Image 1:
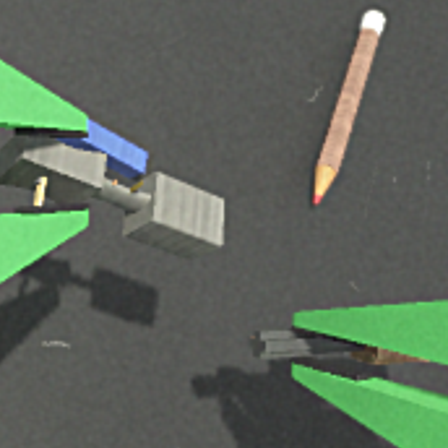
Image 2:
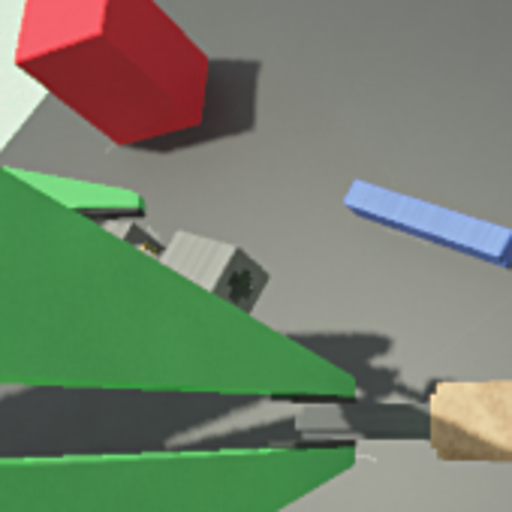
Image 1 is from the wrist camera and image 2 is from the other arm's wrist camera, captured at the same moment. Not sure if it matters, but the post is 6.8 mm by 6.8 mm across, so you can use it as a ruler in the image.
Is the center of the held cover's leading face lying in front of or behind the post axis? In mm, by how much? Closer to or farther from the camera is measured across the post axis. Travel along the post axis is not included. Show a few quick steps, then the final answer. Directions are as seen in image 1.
Image 1: leading end at [207, 230], post at [256, 344]
Image 2: leading end at [241, 286], post at [307, 421]
Let g be the gap along the axis, d the offset away from image 1's camera, and s the offset downward in image 1
s ≈ -28.1 mm
In image 1 it looks 8.7 mm out along the axis: 0.81 g + 0.59 d + 0.05 s = 8.7
In image 2 it looks 14.0 mm out along the axis: 0.73 g - 0.68 d + 0.11 s = 14.0
Solving: g = 17.3 mm, d = -6.6 mm
=> 6.6 mm in front

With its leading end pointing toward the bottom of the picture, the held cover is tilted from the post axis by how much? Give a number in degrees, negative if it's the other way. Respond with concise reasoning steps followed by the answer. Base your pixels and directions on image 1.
Leading end at [207, 230]
50 mm back along its center line: [22, 158]
If it were straight, that would be at [9, 228]
The difference has a component of 68.8 px toward the top of the picture
At about 4.64 px/mm, that's 68.8 / 4.64 = 14.8 mm
Its back end leans asin(14.8 / 50) = 17° that way, so its leading end points toward the bottom of the picture
=> 17

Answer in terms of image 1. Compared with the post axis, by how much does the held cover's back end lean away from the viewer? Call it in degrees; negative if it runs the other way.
-3

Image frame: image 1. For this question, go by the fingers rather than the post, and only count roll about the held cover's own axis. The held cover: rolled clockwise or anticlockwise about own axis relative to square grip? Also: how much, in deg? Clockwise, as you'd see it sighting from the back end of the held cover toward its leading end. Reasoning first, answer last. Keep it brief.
Across its leading end, its midline runs from [206, 254] to [208, 207]
Square in the fingers, that would run from [199, 255] to [215, 205]
So it's rolled about 23° anticlockwise
=> 23° anticlockwise

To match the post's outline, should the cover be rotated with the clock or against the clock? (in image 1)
with

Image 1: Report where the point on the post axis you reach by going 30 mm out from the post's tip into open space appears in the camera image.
[152, 351]

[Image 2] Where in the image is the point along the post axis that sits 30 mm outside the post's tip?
[208, 421]

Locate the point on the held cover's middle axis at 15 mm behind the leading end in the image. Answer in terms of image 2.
[196, 271]

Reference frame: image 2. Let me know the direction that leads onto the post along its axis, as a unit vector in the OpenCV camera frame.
[0.79, 0.00, -0.61]

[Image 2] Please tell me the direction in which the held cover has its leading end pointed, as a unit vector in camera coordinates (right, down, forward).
[0.76, 0.30, -0.58]

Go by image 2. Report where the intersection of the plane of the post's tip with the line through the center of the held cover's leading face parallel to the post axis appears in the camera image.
[300, 278]

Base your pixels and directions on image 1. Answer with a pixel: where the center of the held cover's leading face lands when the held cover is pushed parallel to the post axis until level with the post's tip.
[265, 230]
